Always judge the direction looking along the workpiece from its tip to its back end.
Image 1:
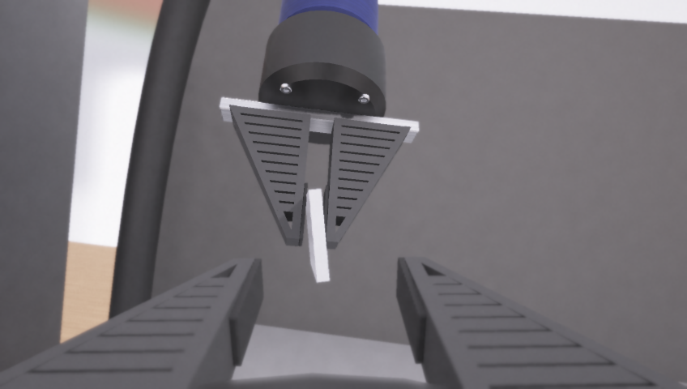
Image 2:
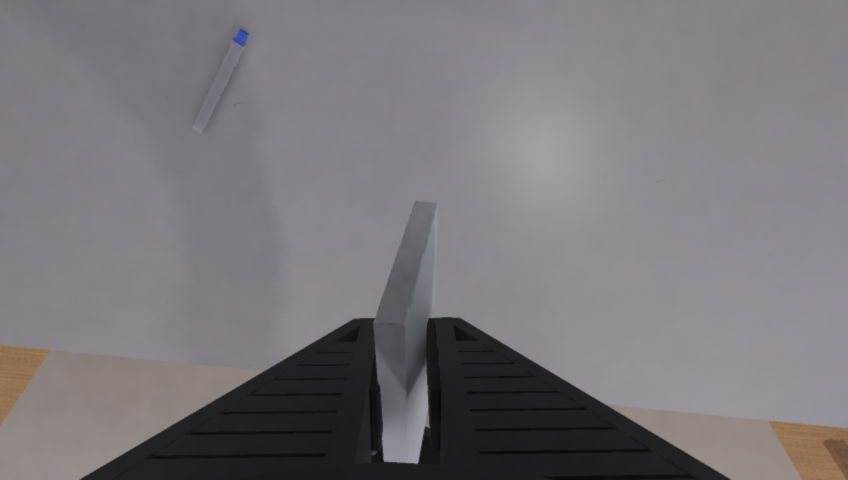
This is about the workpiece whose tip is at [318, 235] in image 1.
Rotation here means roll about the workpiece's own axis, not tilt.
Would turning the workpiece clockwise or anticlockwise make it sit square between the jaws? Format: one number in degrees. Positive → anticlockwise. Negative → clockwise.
-11
